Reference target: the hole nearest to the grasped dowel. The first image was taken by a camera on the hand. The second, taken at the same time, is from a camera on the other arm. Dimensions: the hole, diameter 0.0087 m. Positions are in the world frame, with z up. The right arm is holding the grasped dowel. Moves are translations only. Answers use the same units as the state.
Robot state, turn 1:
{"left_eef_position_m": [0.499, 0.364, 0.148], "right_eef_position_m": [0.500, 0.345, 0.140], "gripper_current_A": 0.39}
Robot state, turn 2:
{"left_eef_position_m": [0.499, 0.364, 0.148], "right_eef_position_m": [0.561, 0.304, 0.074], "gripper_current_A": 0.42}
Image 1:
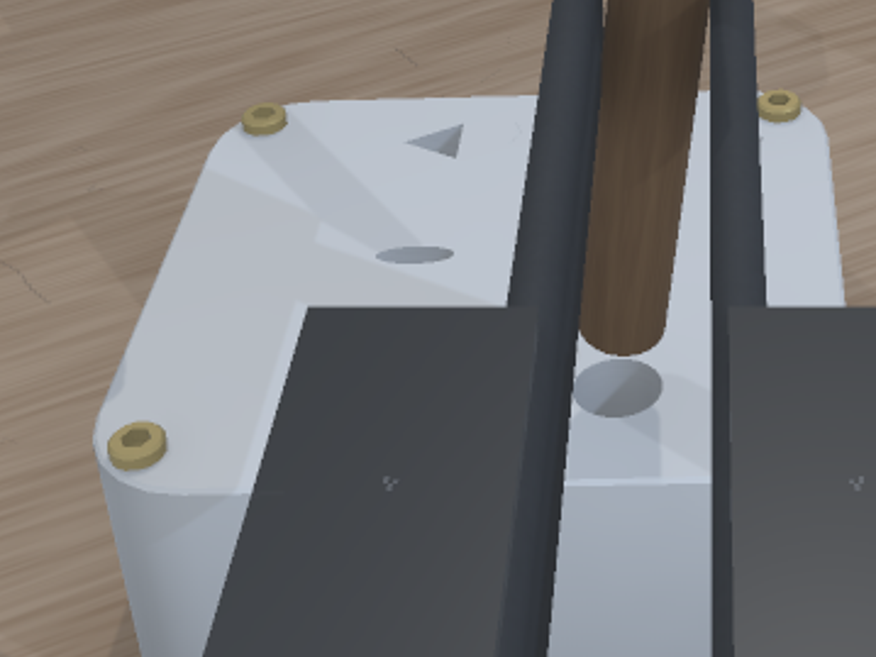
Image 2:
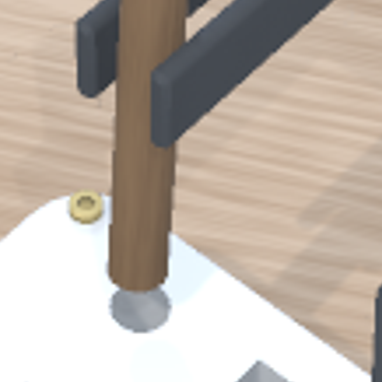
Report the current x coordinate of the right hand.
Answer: 0.561 m

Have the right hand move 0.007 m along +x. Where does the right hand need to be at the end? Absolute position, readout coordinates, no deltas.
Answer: [0.568, 0.304, 0.074]
